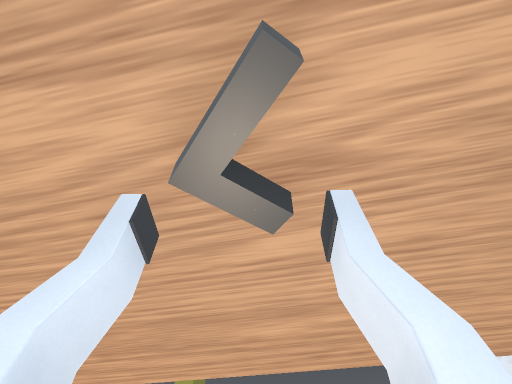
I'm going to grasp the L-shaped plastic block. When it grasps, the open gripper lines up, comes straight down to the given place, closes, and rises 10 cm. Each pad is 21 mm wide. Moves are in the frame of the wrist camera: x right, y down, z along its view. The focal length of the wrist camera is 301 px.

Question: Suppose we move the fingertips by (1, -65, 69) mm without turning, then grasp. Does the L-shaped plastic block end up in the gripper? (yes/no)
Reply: yes
